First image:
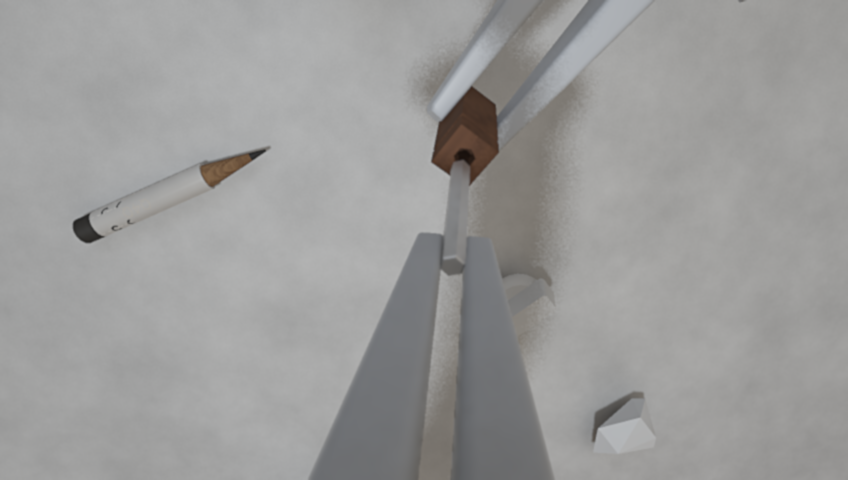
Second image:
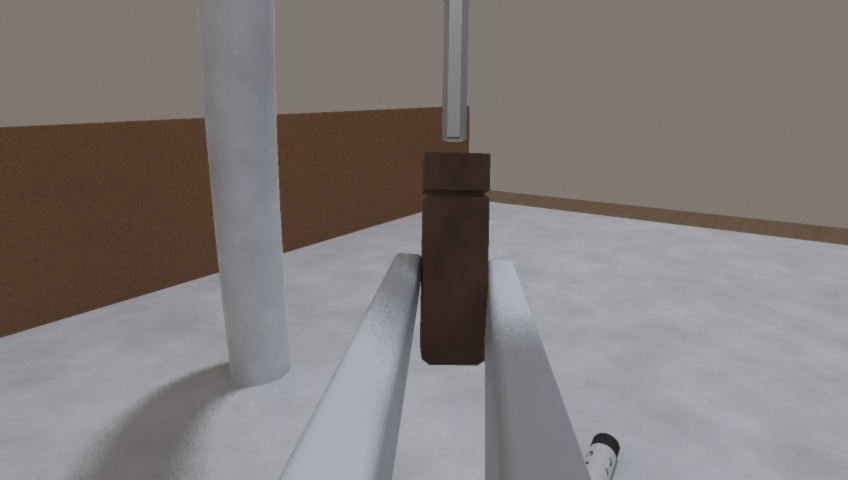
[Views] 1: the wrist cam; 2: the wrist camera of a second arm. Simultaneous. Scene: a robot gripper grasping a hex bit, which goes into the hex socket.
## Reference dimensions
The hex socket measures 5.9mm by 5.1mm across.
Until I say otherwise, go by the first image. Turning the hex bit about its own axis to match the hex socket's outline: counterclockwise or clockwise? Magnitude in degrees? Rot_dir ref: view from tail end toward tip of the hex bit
21 deg clockwise

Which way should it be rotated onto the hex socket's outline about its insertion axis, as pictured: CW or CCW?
CW

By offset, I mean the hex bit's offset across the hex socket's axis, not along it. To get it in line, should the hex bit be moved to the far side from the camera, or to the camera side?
To the camera side, 1.4 mm.

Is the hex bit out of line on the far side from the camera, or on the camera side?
On the far side from the camera, 1.4 mm.

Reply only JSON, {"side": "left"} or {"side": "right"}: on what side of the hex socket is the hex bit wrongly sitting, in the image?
{"side": "left"}

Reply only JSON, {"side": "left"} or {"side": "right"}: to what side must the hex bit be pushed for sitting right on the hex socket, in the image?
{"side": "right"}
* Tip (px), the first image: [460, 168]
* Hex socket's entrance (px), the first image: [464, 157]
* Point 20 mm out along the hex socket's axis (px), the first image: [462, 191]
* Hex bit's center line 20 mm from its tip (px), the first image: [457, 205]
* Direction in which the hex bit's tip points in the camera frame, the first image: [0.09, -0.53, 0.84]
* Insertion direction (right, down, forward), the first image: [0.09, -0.53, 0.84]
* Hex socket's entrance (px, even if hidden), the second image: [454, 157]
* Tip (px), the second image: [454, 140]
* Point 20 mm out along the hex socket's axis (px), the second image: [456, 59]
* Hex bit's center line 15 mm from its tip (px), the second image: [455, 67]
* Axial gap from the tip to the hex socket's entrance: 3.9 mm
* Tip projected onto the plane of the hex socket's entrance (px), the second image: [453, 158]
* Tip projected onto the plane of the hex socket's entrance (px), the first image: [460, 162]

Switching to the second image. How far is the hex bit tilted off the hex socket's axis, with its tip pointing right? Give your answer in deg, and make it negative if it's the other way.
0
